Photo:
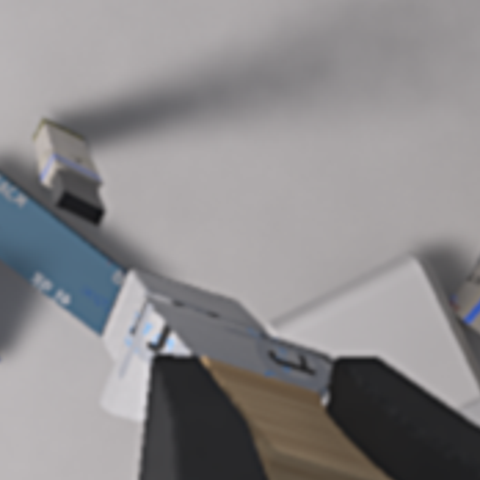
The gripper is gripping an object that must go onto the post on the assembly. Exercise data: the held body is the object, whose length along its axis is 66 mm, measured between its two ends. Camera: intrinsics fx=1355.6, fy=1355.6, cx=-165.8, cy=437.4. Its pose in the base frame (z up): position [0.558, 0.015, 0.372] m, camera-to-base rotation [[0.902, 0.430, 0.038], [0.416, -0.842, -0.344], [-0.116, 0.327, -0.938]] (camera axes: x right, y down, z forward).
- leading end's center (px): (170, 320)
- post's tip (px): (81, 209)
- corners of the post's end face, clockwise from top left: (65, 196), (101, 213), (96, 221), (61, 204)
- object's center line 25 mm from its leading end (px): (214, 379)
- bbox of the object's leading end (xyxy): [99, 265, 242, 373]
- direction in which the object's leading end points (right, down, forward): [0.01, -0.37, 0.93]
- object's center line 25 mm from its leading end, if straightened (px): (193, 369)
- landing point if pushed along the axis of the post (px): (128, 231)
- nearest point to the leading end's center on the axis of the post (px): (107, 290)
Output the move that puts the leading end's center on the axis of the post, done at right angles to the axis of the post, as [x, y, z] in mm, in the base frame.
[-9.8, -0.1, 0.0]
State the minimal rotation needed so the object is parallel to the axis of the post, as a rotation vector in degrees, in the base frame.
[0, -7, 0]
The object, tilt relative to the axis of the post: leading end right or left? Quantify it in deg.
left, 6°
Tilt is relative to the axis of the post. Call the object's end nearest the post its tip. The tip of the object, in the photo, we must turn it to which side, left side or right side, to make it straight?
right
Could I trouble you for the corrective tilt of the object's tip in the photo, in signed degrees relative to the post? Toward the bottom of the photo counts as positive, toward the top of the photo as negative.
+3°
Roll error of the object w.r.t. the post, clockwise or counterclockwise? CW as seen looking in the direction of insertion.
counterclockwise
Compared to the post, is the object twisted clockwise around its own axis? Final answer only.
no
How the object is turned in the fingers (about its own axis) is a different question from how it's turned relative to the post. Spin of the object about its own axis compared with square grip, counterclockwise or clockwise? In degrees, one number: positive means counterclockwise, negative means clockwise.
-17
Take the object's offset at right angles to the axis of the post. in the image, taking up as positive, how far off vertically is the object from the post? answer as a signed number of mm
-4.1 mm
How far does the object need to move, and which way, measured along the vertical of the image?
4.1 mm toward the top
